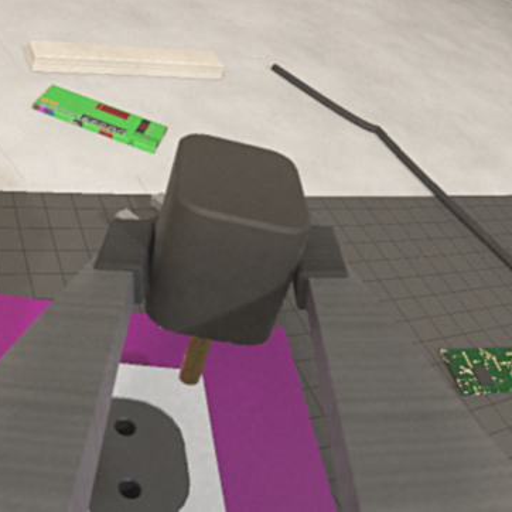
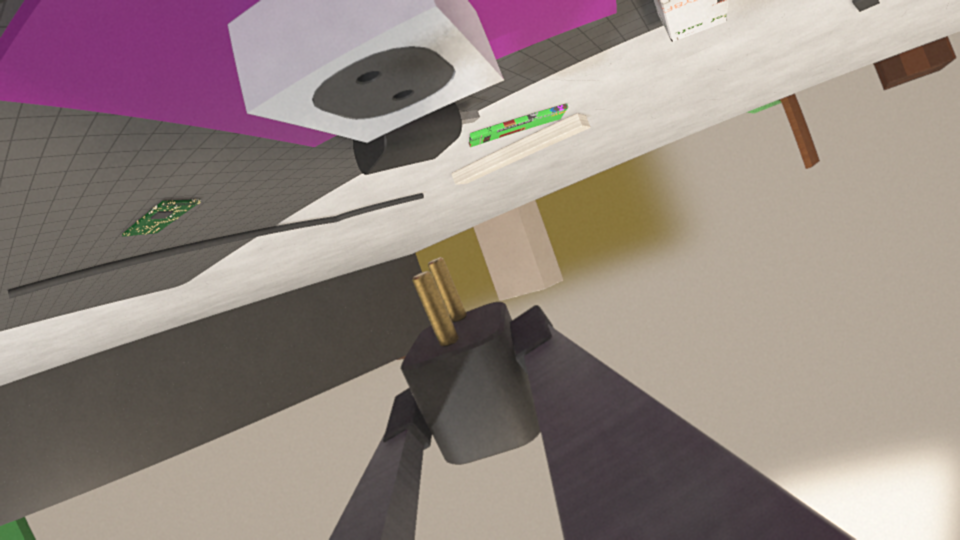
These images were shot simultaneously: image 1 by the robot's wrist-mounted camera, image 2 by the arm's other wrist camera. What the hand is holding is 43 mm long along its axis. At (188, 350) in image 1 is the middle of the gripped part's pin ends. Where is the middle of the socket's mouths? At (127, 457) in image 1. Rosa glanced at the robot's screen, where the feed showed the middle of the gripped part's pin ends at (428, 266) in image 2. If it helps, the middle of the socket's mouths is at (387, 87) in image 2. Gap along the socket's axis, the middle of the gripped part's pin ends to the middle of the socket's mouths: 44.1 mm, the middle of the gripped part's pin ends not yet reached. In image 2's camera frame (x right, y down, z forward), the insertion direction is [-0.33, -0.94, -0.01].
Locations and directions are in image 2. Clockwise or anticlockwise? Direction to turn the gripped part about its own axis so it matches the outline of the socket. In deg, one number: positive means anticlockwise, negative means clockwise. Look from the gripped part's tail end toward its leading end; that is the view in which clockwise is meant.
9

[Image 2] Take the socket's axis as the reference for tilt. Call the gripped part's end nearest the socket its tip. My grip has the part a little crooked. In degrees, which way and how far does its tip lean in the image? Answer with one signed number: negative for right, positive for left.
3°

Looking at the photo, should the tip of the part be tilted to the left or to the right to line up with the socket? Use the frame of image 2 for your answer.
To the right.

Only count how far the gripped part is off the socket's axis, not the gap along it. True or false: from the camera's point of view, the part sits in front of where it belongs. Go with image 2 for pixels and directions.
False

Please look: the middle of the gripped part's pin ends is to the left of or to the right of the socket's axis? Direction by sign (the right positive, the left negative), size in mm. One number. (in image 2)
-4.5

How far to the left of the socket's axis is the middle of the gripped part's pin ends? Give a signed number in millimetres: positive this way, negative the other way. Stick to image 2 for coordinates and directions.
4.5

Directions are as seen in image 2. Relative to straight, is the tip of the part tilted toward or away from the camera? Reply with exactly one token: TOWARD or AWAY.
TOWARD

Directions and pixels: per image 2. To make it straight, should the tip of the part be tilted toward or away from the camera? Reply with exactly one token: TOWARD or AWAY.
AWAY
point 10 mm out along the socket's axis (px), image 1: (135, 436)
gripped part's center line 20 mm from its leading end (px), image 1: (211, 275)
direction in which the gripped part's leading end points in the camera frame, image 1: [-0.28, 0.89, 0.35]
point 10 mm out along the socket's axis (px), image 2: (399, 123)
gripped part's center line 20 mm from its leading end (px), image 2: (461, 343)
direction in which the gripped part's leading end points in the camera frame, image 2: [-0.37, -0.92, -0.14]
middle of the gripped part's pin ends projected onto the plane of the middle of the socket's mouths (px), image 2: (370, 95)
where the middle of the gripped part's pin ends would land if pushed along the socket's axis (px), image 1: (146, 458)
